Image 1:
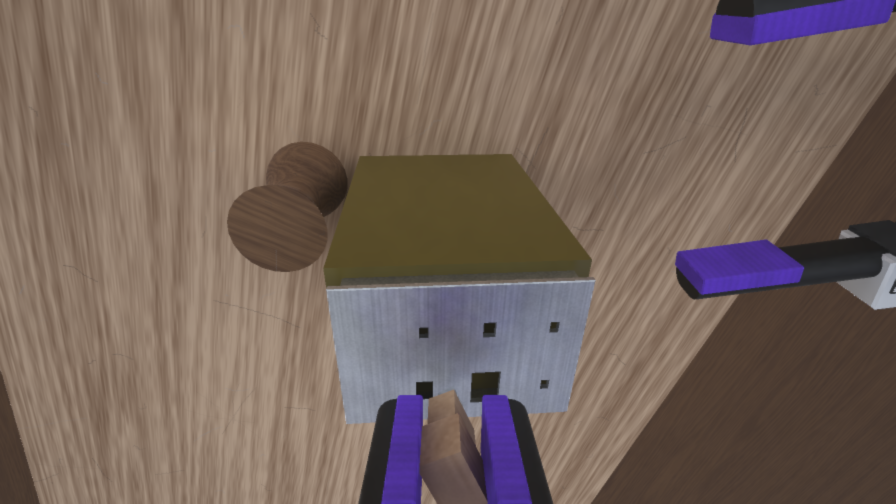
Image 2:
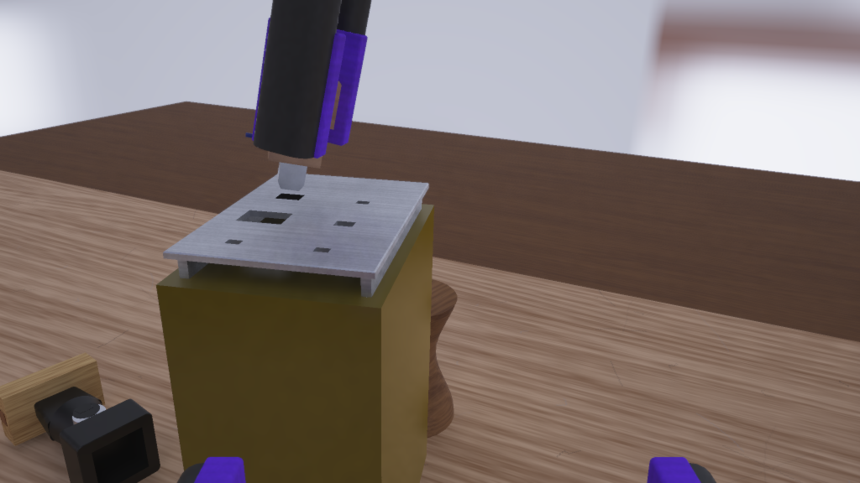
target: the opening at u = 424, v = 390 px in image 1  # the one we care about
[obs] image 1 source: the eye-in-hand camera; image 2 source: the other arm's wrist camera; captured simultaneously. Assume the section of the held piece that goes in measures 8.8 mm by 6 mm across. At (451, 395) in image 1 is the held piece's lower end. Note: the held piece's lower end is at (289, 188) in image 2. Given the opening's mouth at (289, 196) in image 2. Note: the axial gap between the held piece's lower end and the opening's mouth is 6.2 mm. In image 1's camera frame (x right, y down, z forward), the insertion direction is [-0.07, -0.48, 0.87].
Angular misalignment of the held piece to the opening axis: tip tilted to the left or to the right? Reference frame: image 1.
right

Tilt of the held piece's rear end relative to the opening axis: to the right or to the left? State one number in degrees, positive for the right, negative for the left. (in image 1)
-4

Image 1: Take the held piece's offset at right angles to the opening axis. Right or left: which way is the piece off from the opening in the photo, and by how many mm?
Right, 9.3 mm

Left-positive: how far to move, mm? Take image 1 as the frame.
9.3 mm

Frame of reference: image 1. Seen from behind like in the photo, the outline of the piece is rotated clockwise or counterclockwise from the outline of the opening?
counterclockwise

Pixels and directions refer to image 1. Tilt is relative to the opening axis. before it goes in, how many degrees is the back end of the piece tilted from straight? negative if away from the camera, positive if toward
+11°

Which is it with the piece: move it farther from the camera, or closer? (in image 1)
Move it farther from the camera, 3.1 mm.

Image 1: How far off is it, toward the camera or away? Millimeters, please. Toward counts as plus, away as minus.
+3.1 mm

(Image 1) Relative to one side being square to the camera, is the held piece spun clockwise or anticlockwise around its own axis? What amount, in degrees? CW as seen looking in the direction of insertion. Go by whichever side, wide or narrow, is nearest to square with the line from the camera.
anticlockwise, 22°

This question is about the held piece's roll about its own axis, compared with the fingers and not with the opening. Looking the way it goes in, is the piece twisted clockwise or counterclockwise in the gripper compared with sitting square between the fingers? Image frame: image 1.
It's twisted counterclockwise in the gripper.
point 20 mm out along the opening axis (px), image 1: (427, 437)
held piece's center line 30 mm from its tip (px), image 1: (453, 462)
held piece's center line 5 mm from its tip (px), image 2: (291, 174)
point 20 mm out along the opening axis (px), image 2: (286, 142)
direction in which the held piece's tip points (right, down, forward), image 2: [-0.22, 0.92, 0.32]
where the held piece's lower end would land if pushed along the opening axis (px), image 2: (290, 205)
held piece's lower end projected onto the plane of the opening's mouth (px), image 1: (449, 382)

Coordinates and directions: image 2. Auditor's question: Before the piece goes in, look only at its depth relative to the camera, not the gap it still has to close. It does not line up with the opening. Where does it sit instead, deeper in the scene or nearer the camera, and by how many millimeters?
Nearer the camera, 9.8 mm

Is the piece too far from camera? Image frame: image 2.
No
